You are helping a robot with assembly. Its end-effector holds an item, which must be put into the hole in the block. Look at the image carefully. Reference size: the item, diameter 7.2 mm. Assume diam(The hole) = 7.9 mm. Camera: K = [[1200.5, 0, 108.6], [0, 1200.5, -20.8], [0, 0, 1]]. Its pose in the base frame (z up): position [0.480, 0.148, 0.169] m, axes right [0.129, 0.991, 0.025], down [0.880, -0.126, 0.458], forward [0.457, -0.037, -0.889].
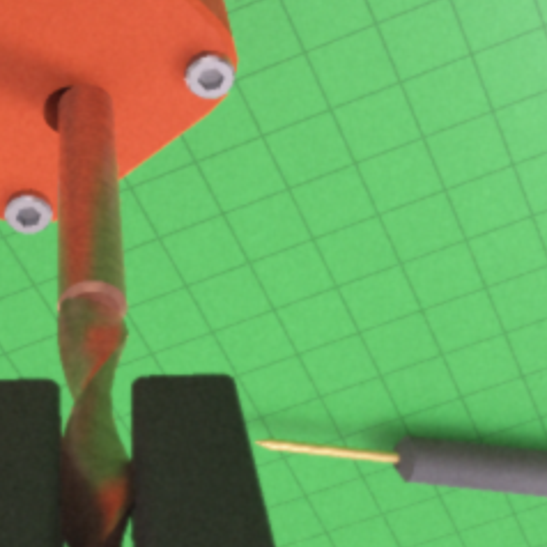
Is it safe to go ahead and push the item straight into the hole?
No. Move the item 1.8 mm left and 1.2 mm farther from the camera. Then guide it straight in.
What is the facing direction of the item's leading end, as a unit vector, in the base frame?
[-0.01, -0.01, -1.00]
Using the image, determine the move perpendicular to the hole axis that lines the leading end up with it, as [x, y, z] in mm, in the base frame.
[0.9, -1.9, 0.0]
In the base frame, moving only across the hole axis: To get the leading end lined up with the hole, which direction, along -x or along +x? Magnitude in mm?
0.9 mm +x
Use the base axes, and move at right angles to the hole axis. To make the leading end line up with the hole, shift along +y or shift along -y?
-y
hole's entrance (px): (72, 111)
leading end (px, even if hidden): (85, 104)
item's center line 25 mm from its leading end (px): (89, 228)
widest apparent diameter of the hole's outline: 60 px
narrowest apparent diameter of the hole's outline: 50 px
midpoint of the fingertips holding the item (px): (97, 461)
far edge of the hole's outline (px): (72, 136)
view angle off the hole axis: 34°
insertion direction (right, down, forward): [-0.03, -0.46, 0.89]
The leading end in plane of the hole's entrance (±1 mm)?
yes
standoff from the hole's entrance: 0.2 mm
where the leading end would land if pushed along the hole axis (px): (85, 103)
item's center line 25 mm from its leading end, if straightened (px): (87, 227)
